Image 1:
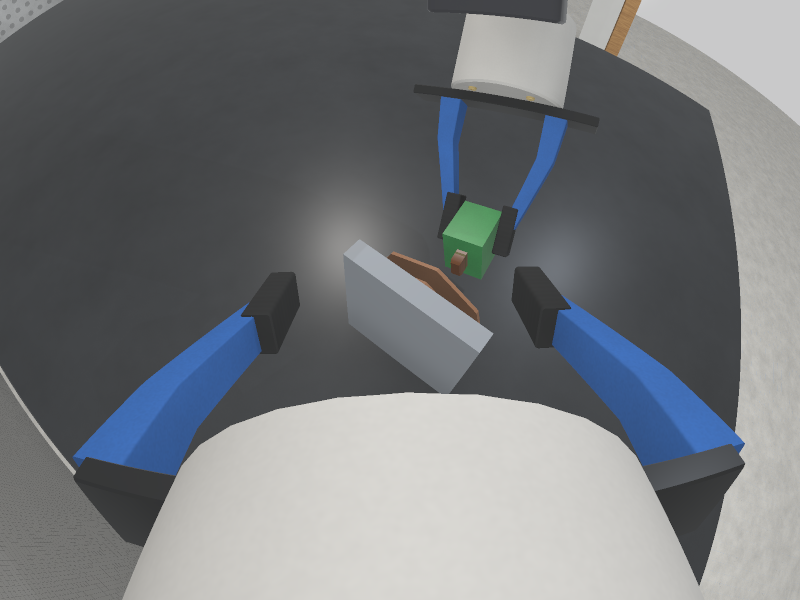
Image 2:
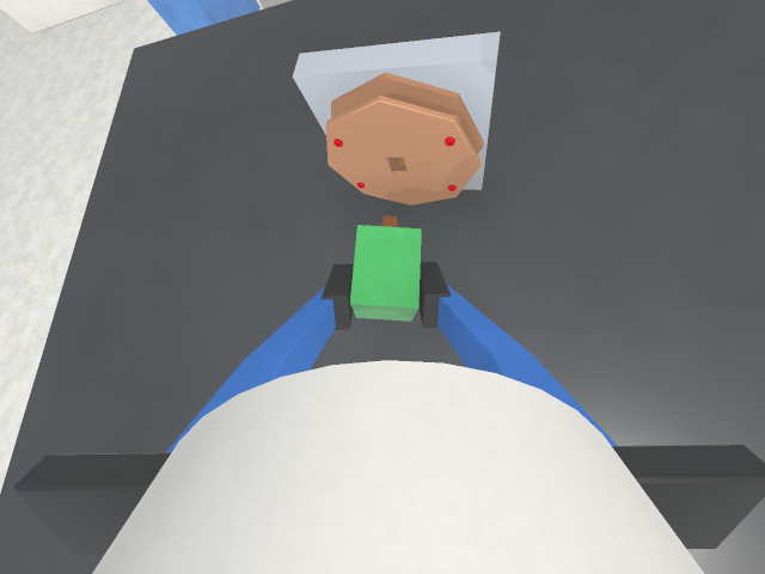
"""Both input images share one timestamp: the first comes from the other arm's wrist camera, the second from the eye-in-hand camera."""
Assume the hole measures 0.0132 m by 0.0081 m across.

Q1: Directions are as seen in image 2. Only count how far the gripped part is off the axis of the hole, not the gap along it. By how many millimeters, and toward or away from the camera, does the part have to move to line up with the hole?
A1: 2 mm away from the camera.
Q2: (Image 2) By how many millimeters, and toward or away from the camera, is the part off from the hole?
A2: 2 mm toward the camera.
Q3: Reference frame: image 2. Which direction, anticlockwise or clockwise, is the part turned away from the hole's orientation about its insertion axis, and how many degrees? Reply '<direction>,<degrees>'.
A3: clockwise,14.0
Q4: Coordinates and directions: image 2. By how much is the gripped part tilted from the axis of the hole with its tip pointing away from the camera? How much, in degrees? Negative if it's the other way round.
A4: 3.2
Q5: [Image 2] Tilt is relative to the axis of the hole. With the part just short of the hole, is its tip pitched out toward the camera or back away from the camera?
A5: Back away from the camera
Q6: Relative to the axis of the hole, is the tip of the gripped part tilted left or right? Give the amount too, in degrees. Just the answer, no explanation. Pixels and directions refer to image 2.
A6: 6.7° left
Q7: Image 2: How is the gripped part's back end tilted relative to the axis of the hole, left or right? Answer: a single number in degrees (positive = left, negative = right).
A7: -6.7
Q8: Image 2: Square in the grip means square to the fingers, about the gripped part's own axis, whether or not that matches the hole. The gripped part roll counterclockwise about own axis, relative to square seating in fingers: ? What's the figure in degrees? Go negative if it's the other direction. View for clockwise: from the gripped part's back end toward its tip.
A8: -1.1
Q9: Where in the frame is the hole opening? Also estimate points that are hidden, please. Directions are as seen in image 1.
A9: (428, 305)
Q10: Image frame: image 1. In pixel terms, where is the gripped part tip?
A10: (455, 269)
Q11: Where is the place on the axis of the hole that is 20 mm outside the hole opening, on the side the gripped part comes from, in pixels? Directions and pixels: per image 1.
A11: (449, 281)
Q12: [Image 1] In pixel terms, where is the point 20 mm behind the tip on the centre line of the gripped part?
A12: (469, 246)
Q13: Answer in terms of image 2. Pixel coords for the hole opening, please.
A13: (397, 166)
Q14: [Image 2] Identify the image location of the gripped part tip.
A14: (390, 221)
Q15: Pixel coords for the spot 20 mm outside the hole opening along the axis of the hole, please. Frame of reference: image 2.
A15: (389, 205)
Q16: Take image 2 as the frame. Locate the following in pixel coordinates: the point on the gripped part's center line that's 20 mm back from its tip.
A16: (387, 263)
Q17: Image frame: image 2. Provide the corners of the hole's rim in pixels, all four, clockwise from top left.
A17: (386, 157), (403, 157), (408, 175), (392, 174)
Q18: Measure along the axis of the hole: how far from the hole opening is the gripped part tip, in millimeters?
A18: 28 mm
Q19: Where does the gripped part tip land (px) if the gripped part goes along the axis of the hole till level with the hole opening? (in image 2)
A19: (401, 165)
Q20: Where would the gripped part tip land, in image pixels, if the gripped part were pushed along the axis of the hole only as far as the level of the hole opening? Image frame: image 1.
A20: (426, 302)
